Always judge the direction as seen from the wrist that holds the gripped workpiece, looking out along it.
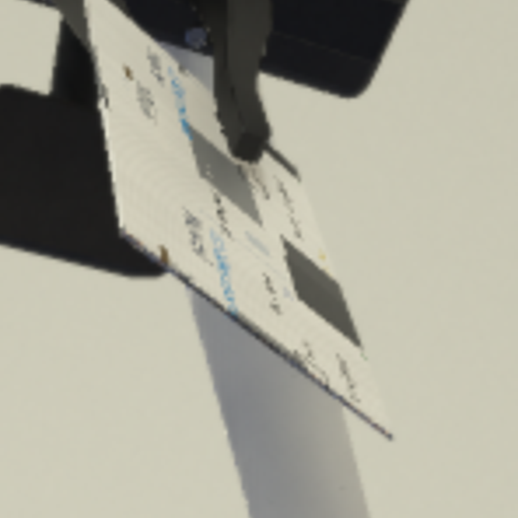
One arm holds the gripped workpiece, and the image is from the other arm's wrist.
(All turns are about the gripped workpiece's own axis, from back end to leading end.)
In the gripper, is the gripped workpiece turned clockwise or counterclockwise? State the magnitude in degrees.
22.0° counterclockwise
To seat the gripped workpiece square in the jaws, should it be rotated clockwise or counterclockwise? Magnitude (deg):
22.0° clockwise
